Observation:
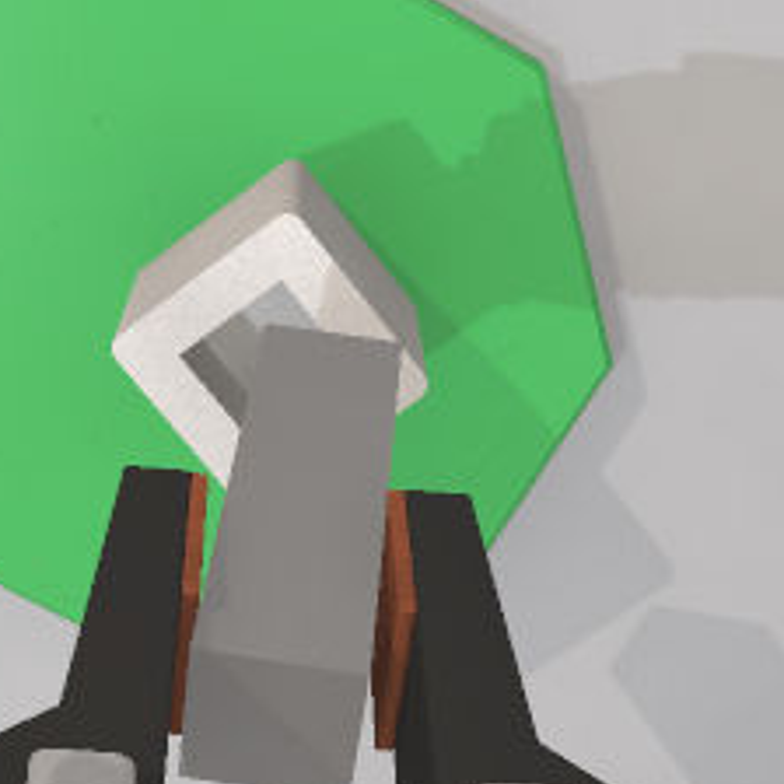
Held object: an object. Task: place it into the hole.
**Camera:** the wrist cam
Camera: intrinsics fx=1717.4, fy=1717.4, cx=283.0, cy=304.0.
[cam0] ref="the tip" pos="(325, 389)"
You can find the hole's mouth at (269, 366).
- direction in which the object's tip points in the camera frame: [0.11, -0.51, 0.85]
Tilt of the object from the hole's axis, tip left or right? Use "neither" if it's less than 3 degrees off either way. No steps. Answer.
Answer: right
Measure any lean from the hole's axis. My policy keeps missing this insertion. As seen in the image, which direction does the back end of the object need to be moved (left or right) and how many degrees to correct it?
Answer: Right, 5 degrees
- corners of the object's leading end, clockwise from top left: (264, 322), (402, 342), (384, 454), (252, 435)
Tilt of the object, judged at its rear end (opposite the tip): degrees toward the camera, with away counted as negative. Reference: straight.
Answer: -13°
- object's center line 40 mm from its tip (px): (282, 657)
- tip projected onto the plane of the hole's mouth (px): (325, 352)
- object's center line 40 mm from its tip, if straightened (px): (326, 565)
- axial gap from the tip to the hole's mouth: 11.7 mm
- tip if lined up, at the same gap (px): (266, 405)
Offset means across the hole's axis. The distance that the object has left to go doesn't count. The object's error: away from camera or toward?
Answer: Toward the camera.
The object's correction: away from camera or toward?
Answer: Away from the camera.
